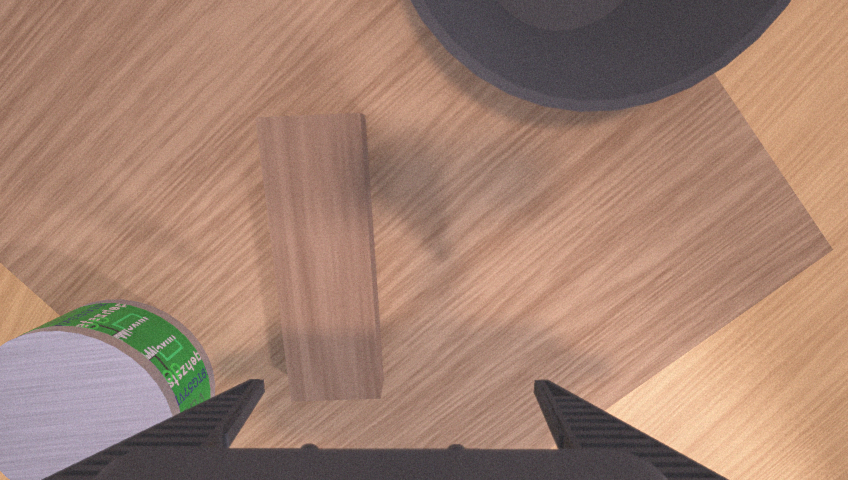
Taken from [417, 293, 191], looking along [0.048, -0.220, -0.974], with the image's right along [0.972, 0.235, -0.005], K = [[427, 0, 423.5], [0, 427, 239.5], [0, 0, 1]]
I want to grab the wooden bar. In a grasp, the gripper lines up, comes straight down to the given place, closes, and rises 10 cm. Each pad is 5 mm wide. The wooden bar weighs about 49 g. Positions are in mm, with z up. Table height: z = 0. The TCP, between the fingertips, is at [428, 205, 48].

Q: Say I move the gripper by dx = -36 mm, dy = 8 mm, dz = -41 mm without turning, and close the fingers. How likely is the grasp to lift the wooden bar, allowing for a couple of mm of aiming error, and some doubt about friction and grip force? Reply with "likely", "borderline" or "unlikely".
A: likely
